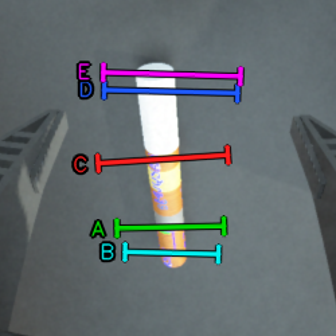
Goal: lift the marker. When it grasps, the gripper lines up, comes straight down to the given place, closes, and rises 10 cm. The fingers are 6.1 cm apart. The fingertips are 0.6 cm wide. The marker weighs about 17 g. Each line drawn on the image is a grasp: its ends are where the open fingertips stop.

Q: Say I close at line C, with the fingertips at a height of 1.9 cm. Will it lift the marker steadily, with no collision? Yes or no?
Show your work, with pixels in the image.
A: Open fingertips: (98, 163) and (227, 155)
Way in: clear.
Between the pads: nothing. They close 0.3 cm short of it.
Answer: No
